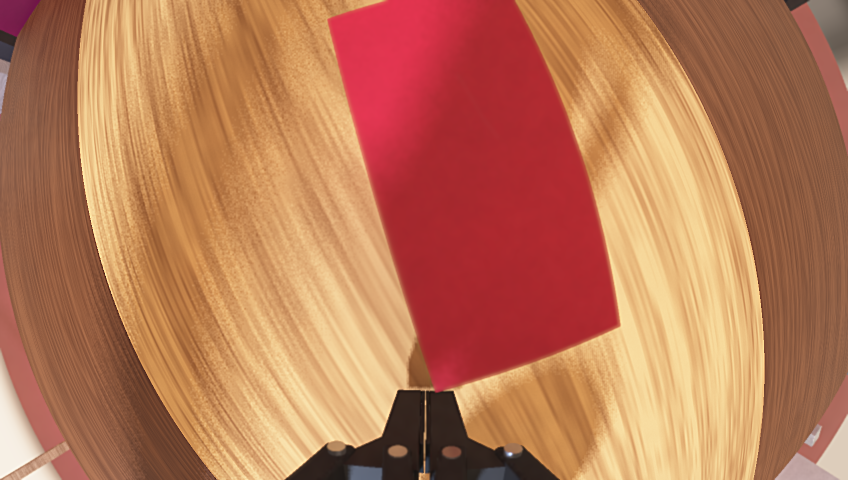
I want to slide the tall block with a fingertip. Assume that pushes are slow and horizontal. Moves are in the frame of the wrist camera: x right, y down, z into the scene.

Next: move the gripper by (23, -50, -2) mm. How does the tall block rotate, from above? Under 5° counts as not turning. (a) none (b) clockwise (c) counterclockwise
c

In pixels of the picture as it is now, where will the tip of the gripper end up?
(496, 265)

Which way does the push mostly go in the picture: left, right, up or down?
up

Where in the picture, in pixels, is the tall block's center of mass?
(459, 187)

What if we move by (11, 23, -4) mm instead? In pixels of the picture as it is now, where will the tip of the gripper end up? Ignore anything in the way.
(455, 459)

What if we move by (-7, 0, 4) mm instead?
(406, 399)
